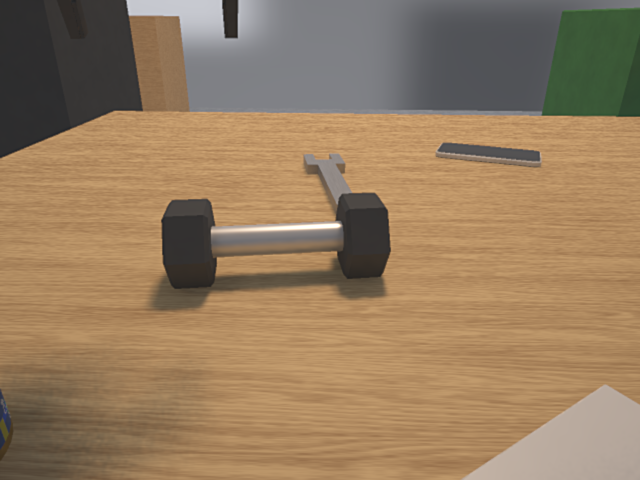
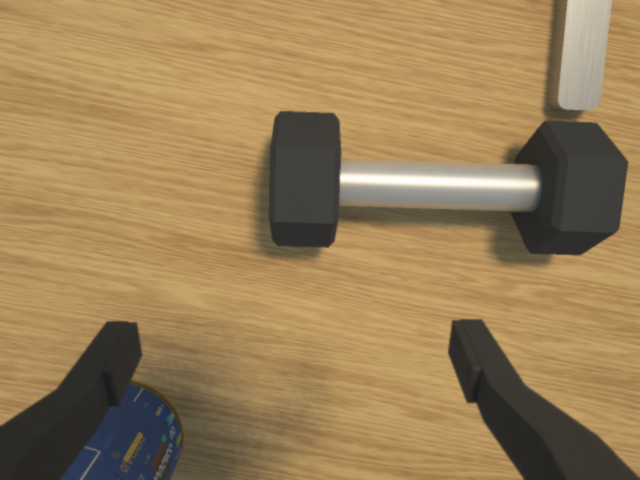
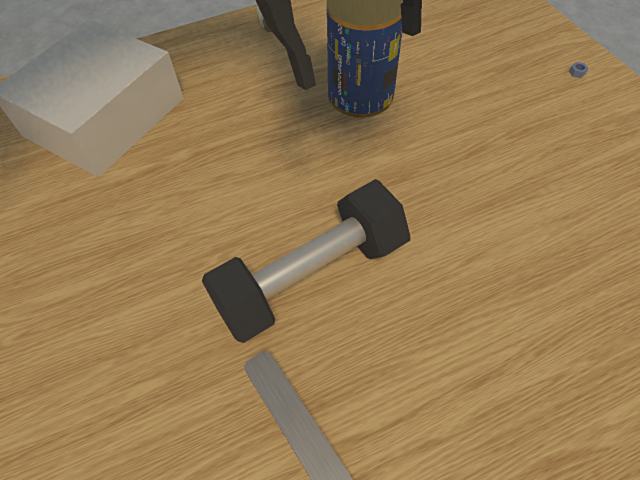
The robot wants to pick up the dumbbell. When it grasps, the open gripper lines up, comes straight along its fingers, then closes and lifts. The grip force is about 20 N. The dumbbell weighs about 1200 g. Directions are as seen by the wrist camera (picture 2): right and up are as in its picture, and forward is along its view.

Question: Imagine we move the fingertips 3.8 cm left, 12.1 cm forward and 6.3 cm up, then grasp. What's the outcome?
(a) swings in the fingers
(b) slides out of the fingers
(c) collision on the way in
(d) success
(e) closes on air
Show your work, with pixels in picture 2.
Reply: Open fingertips: (145, 159) and (307, 159)
Their height above the table: 4.5 cm
Way in: a finger hits the dumbbell at (324, 179).
Answer: c

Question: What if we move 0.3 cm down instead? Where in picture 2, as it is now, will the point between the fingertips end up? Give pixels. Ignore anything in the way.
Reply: (295, 348)

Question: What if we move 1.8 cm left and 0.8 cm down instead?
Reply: (223, 369)

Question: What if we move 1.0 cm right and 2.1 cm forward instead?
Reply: (335, 323)

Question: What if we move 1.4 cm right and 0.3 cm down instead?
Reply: (353, 348)

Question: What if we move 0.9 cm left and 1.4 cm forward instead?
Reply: (264, 327)

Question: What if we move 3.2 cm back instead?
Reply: (288, 367)

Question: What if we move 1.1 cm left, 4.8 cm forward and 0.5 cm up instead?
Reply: (270, 297)

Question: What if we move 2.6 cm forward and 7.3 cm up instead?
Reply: (299, 74)
